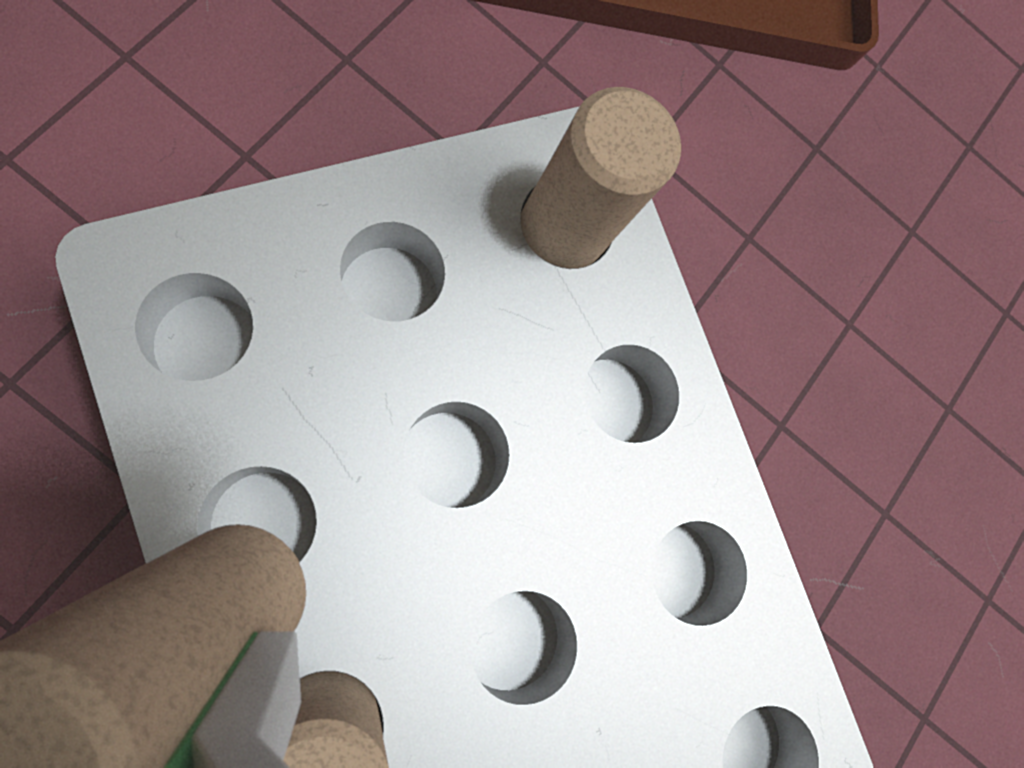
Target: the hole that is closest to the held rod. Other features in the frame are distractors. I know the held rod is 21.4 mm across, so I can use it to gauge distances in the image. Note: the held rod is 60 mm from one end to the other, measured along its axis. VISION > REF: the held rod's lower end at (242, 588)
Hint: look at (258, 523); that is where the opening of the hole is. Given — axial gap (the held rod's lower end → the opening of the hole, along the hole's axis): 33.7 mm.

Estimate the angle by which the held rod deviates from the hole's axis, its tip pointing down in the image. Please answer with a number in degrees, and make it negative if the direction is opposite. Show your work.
Tip at (242, 588)
50 mm back along its center line: (63, 733)
If it were straight, that would be at (181, 620)
The difference has a component of 113.8 px down in the image
At about 10.8 px/mm, that's 113.8 / 10.8 = 10.5 mm
Its rear end leans asin(10.5 / 50) = 12° that way, so its tip points up in the image
Final answer: -12
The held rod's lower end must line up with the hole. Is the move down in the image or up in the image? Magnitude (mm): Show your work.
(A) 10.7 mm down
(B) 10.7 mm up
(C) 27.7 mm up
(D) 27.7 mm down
Tip at (242, 588), hole at (258, 523)
Gap along the axis ≈ 33.7 mm
Pushed straight in, it lands at (262, 578)
Its miss has a component of 54.9 px down in the image
Scale that way ≈ 5.12 px/mm
Offset = 54.9 / 5.12 = 10.7 mm
Final answer: B
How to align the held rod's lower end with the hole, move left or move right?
left
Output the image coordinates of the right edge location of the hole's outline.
(316, 523)
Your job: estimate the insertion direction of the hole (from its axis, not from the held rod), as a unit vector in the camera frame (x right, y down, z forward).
[-0.21, 0.18, 0.96]
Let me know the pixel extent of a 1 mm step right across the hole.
5.2
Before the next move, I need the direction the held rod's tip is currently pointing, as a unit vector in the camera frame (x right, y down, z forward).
[0.00, -0.02, 1.00]
